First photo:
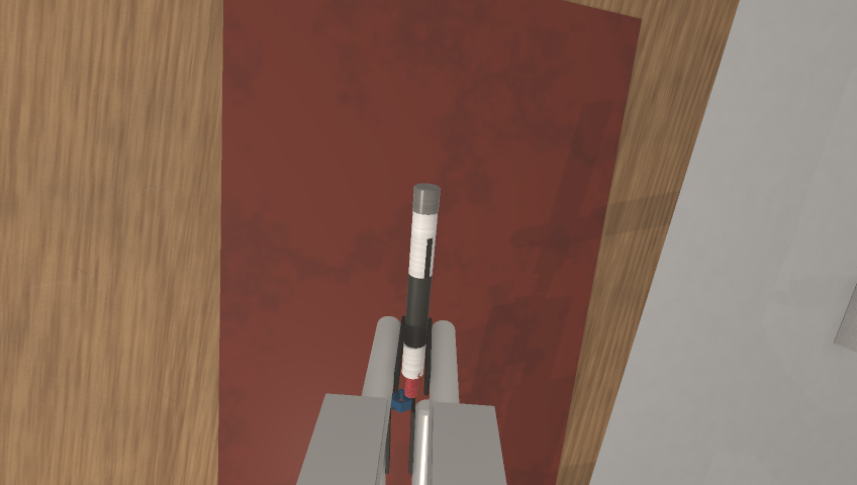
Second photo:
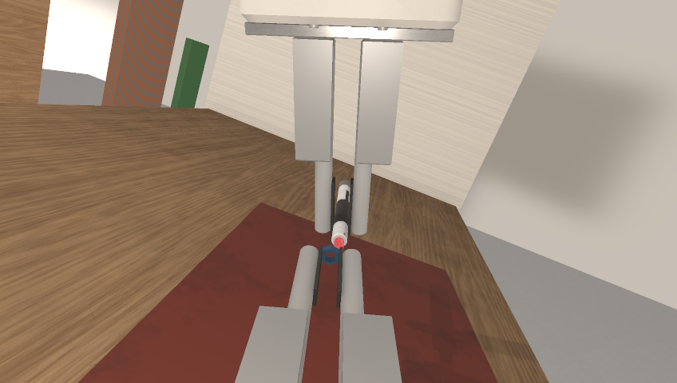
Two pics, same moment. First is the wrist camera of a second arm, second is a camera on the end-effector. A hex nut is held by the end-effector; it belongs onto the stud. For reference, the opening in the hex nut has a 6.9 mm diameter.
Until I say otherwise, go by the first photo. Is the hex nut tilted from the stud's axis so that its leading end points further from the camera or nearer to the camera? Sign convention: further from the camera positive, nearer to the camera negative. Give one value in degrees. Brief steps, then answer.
Leading end at (401, 395)
10 mm back along its center line: (400, 412)
If it were straight, that would be at (400, 412)
The difference has a component of 0.0 px nearer to the camera
At about 1.51 px/mm, that's 0.0 / 1.51 = 0.0 mm
Its tail end leans asin(0.0 / 10) = 0° that way
Answer: 0
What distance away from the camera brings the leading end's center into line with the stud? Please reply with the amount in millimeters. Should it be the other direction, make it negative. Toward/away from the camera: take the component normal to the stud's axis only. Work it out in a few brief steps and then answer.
The first photo: leading end at (401, 395), stud at (410, 393)
The second photo: leading end at (330, 252), stud at (338, 251)
Let g be the gap along the axis, d the offset away from the first photo's camera, and s the offset to the right in the first photo
s ≈ -4.3 mm
In the first photo it looks 1.2 mm out along the axis: 0.77 g - 0.64 d - 0.01 s = 1.2
In the second photo it looks 0.9 mm out along the axis: 0.56 g + 0.83 d - 0.04 s = 0.9
Solving: g = 1.4 mm, d = -0.1 mm
Answer: 0.1
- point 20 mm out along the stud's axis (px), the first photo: (408, 427)
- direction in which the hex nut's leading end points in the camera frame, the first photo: [0.05, -0.93, -0.36]
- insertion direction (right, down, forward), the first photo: [0.08, -0.93, -0.36]
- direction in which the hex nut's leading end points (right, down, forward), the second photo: [0.03, -0.41, 0.91]
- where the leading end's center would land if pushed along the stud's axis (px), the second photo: (330, 250)
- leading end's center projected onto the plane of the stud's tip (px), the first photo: (401, 393)
